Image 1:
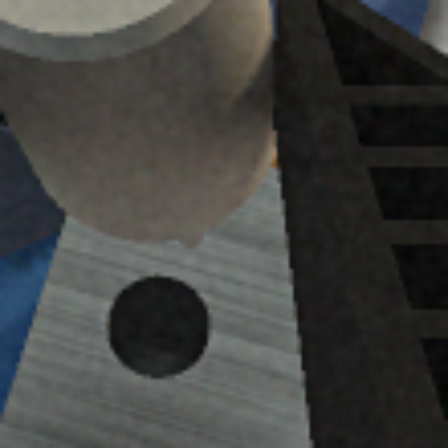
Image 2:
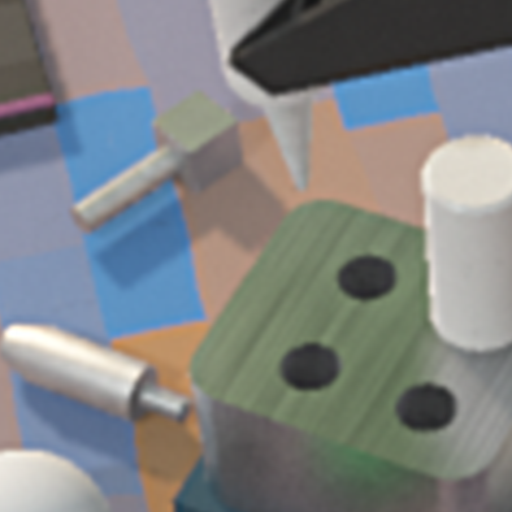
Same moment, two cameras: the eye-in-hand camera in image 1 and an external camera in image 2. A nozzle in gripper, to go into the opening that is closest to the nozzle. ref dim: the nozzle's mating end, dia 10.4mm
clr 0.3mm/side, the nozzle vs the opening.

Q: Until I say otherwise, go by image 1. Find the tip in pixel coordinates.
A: [191, 235]

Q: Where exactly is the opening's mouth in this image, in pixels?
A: [158, 326]

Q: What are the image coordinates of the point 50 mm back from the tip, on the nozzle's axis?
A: [121, 20]

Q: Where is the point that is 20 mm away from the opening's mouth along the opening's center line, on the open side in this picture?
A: [161, 283]

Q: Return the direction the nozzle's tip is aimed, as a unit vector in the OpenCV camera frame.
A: [0.11, 0.34, 0.93]

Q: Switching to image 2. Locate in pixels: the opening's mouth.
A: [310, 367]

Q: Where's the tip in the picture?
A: [302, 185]

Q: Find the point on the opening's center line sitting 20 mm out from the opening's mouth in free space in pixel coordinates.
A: [301, 292]

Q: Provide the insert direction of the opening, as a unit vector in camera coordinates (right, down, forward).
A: [0.05, 0.63, 0.78]

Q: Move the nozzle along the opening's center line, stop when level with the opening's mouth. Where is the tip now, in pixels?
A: [321, 358]

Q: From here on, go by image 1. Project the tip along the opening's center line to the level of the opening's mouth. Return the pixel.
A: [178, 342]

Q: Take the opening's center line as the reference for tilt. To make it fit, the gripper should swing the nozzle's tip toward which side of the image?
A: Left

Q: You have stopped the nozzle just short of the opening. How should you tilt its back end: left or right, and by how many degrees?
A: Right, 6°

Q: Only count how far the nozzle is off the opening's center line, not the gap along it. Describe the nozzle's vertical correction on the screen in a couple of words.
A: Move it up
